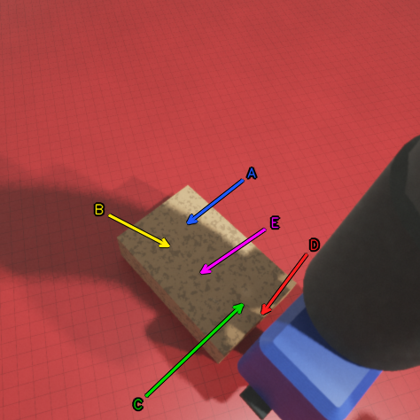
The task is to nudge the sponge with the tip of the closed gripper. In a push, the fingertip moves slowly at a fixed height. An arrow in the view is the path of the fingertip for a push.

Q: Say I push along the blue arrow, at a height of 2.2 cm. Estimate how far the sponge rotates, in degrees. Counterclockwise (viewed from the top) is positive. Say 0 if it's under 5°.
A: 22
